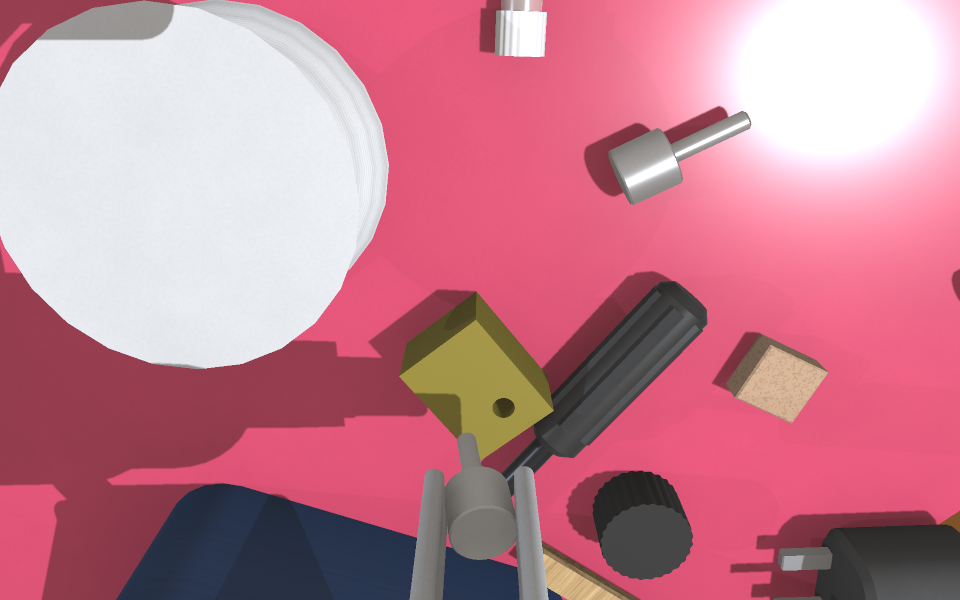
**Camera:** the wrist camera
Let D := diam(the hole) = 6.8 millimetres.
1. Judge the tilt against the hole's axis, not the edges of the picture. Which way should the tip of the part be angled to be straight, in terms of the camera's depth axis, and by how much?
Away from the camera, 5.1°
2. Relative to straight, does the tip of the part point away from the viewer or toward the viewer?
toward
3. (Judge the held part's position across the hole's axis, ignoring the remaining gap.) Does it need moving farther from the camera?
No.
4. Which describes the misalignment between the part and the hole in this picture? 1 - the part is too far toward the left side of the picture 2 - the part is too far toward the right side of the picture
1
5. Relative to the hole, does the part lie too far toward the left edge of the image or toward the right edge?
It lies too far toward the left edge.
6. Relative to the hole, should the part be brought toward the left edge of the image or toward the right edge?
It should be brought toward the right edge.
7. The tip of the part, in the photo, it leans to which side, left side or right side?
left
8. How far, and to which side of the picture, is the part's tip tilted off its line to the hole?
7.3° to the left
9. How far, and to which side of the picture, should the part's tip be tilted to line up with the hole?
7.3° to the right
